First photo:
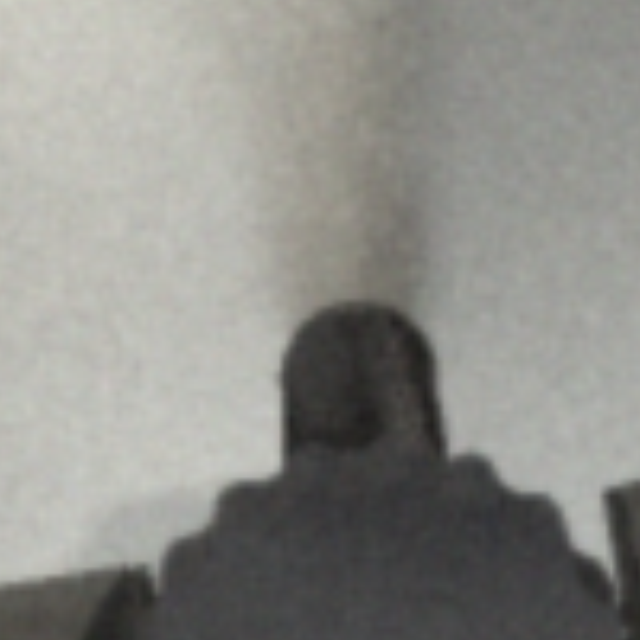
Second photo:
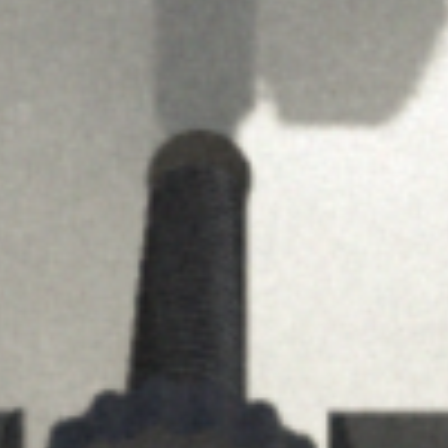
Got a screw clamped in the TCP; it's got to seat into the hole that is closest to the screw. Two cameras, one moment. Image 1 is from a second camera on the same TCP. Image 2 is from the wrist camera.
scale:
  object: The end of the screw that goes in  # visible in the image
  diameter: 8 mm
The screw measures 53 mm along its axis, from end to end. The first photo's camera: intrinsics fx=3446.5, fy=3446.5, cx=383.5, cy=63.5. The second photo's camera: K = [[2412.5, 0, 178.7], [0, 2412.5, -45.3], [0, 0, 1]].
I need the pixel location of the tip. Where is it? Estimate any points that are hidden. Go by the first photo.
[359, 376]
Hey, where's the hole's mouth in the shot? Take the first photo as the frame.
[359, 378]
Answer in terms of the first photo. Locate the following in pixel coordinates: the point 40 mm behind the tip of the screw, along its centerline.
[375, 620]
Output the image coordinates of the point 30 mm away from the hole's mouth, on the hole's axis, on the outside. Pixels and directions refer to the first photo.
[370, 545]
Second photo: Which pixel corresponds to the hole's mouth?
[199, 180]
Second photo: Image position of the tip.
[197, 207]
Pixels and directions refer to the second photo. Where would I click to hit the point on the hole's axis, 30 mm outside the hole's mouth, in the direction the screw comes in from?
[189, 353]
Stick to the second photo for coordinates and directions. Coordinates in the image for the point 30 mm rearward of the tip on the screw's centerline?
[186, 388]
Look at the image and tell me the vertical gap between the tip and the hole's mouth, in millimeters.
3 mm
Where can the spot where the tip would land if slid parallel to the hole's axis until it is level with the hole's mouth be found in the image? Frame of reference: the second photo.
[198, 191]
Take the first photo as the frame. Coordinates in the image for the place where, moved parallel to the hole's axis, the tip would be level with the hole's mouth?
[357, 361]
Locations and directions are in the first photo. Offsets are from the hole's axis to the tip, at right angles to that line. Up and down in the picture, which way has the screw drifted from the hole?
Up
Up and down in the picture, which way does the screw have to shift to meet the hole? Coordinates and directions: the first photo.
Down
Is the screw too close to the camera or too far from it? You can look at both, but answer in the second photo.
Too far
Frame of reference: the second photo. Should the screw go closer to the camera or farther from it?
Closer
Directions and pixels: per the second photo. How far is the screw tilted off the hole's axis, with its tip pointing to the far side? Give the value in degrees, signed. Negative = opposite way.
0
